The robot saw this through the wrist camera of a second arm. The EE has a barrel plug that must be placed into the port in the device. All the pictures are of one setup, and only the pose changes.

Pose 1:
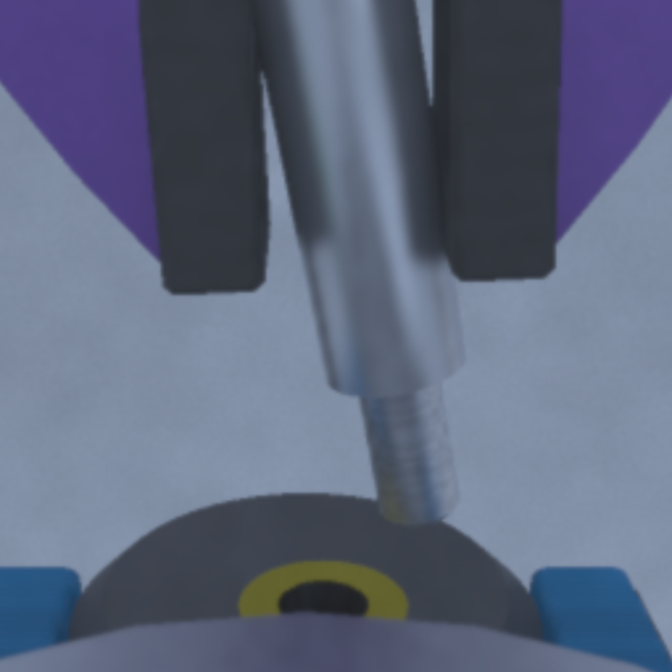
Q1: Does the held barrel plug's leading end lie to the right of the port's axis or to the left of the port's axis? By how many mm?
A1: 6.5 mm right
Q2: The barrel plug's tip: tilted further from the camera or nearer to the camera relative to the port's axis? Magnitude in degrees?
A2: 0.6° further
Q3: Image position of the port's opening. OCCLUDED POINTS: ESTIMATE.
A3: (323, 604)
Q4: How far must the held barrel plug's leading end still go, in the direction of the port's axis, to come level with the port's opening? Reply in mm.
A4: 5.5 mm

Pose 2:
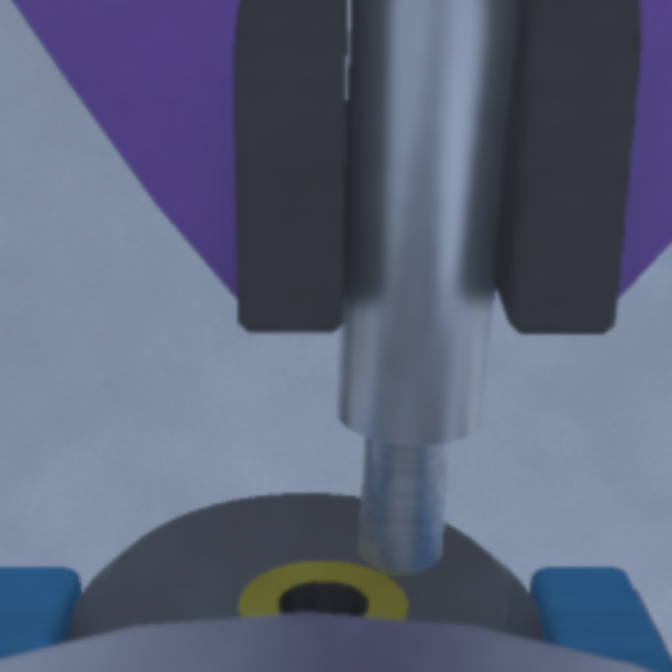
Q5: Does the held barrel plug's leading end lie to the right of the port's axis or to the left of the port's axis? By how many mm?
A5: 5.0 mm right
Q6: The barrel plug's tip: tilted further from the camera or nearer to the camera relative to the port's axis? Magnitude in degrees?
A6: 1.4° further
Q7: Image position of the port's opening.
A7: (323, 604)
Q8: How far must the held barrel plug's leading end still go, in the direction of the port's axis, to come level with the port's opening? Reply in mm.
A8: 3.5 mm

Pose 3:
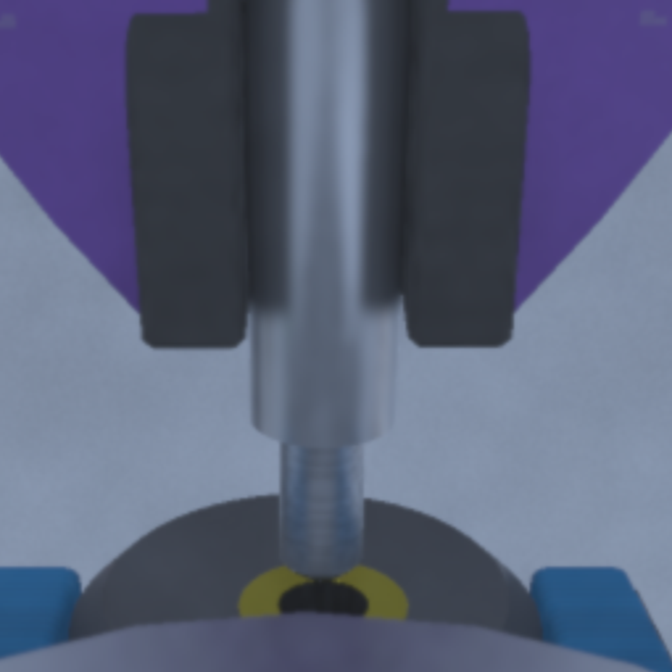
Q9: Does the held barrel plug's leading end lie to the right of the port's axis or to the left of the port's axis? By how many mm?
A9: 0.2 mm left
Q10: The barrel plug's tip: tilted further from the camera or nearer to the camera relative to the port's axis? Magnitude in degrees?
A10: 0.1° further
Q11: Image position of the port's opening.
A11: (323, 604)
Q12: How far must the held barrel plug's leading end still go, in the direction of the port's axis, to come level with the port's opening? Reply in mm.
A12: 3.0 mm

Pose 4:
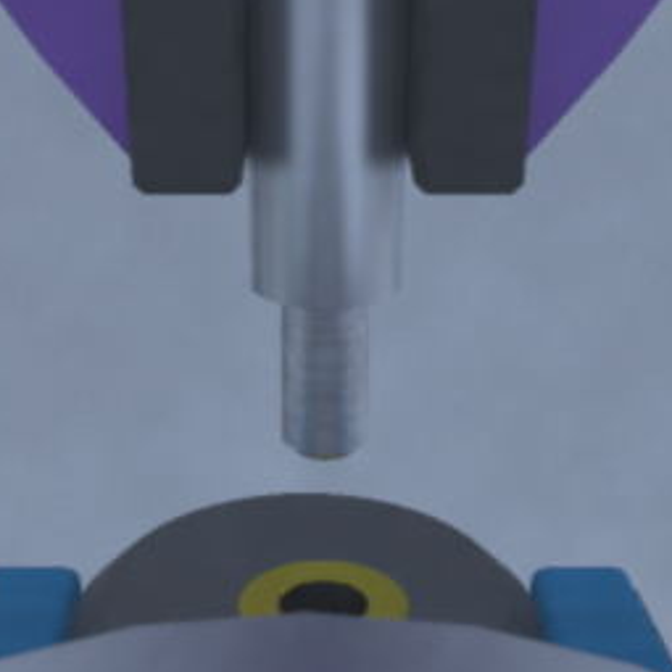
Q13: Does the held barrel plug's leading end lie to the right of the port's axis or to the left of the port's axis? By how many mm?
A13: 0.0 mm
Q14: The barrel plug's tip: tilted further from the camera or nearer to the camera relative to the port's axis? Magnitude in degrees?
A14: 0.0°
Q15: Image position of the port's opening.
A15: (323, 604)
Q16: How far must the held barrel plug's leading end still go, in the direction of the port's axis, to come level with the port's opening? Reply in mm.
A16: 11.9 mm

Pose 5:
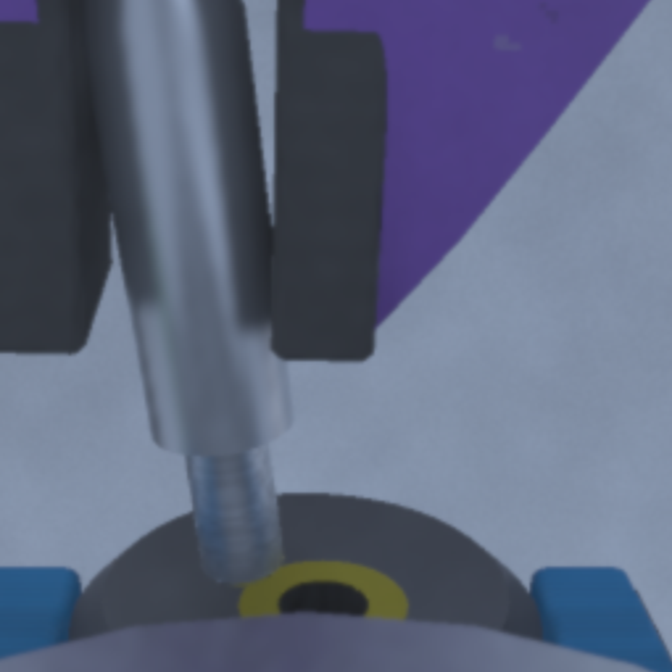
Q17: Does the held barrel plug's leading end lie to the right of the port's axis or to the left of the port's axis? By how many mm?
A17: 5.3 mm left
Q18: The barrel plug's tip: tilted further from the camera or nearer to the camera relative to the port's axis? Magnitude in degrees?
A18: 0.6° nearer
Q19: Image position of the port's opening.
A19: (323, 604)
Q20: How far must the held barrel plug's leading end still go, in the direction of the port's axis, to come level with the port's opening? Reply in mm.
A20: 2.4 mm

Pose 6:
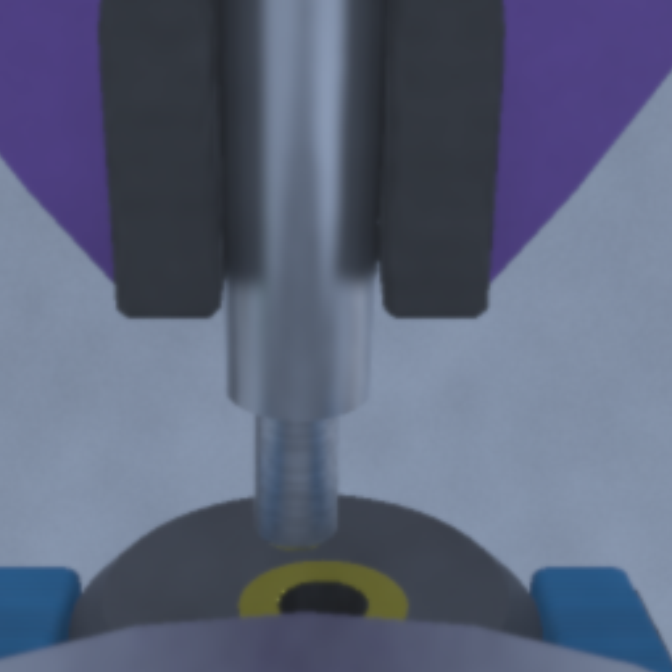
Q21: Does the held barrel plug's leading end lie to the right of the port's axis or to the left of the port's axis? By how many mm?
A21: 1.9 mm left
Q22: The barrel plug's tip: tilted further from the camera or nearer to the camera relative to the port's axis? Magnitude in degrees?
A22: 2.0° further
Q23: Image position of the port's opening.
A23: (323, 604)
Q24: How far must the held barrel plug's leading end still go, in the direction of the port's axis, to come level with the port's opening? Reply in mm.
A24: 4.5 mm

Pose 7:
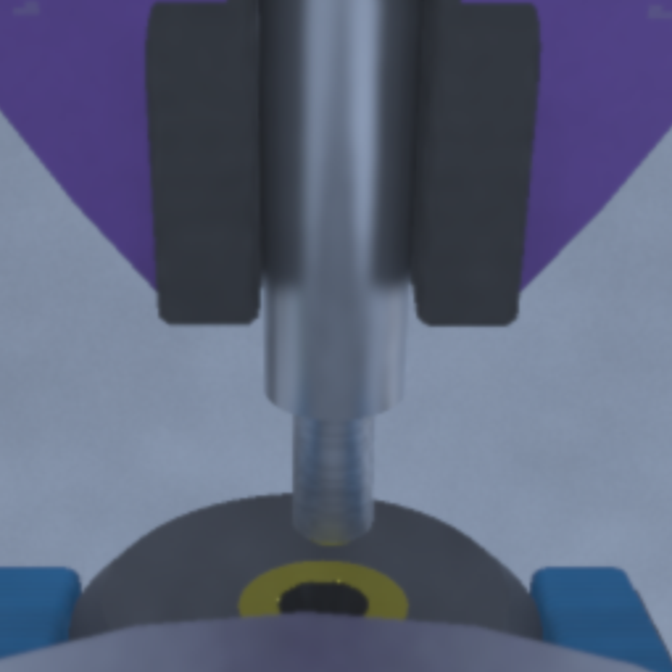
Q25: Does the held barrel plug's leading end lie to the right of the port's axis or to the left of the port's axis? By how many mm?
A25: 0.5 mm right
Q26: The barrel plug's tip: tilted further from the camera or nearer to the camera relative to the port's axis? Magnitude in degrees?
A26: 2.7° further
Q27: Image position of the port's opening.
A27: (323, 604)
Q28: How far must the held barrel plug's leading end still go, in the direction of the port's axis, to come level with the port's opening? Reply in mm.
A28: 3.5 mm

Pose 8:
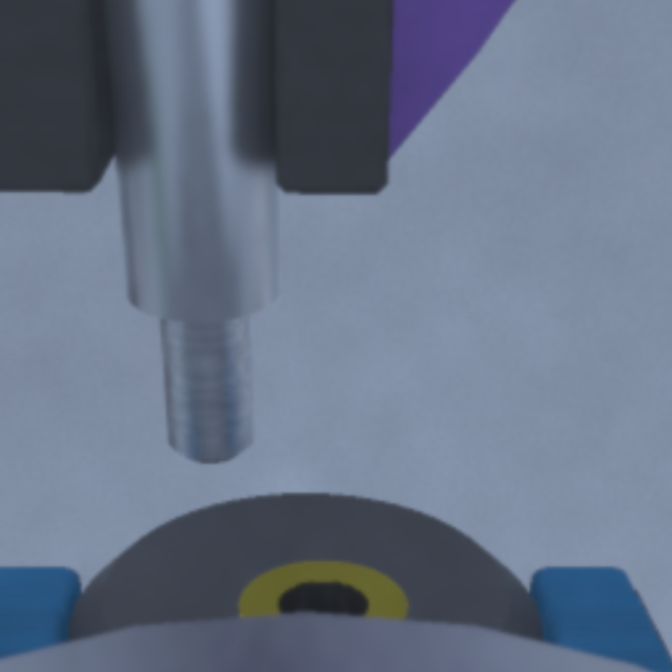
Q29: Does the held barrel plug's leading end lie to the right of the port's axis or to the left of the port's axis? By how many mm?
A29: 7.2 mm left
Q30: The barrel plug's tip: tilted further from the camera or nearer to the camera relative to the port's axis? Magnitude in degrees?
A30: 4.4° further
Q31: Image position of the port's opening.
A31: (323, 604)
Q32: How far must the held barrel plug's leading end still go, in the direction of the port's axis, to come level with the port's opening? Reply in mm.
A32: 11.9 mm
